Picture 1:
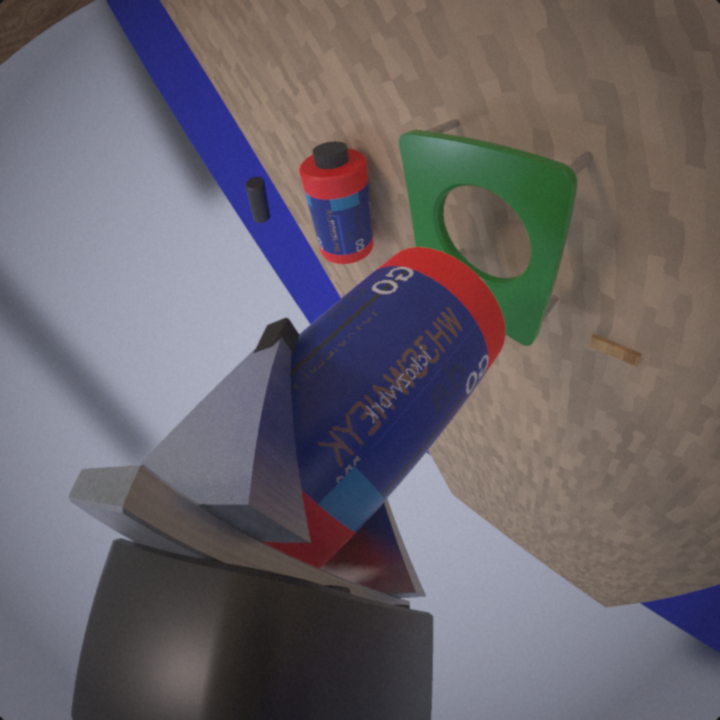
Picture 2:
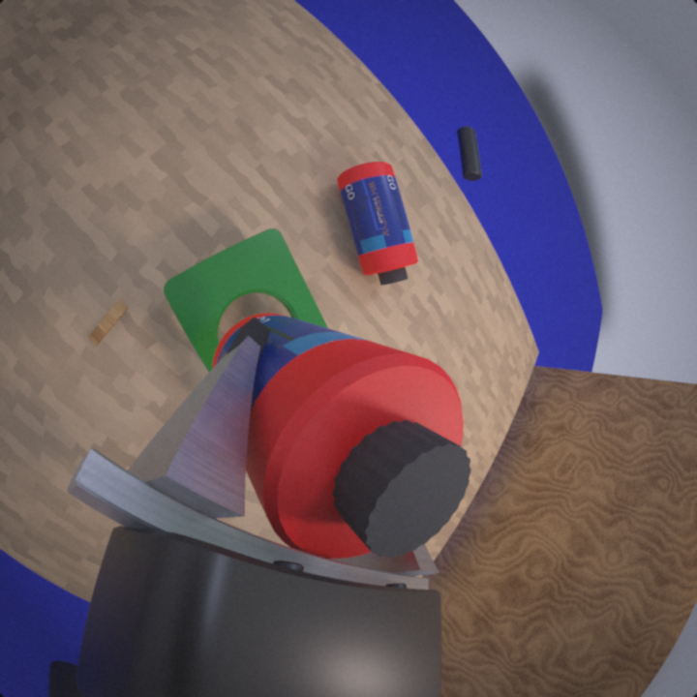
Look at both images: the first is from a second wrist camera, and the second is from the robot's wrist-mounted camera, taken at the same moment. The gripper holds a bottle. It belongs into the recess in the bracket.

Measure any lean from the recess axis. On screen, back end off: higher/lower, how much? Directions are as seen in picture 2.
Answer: Lower, 7°
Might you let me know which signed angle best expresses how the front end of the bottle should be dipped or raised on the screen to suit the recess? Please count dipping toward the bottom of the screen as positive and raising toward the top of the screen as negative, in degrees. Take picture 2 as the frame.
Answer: +7°
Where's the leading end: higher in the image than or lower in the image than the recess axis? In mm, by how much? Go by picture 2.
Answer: Lower, 17 mm
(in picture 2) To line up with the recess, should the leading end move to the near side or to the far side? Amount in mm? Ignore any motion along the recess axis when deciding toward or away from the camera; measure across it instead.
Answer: Far side, 8 mm
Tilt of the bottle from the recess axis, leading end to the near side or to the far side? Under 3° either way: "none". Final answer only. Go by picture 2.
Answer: none
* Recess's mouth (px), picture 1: [479, 238]
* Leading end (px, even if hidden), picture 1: [443, 308]
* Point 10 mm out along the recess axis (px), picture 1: [468, 248]
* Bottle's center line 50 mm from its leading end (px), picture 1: [351, 405]
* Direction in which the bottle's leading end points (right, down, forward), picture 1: [0.67, -0.66, 0.35]
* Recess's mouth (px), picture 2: [260, 334]
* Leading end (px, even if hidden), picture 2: [266, 367]
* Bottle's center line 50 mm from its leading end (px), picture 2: [304, 404]
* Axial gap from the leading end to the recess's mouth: 53 mm
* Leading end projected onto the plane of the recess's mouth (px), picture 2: [241, 357]
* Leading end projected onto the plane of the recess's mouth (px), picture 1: [512, 242]
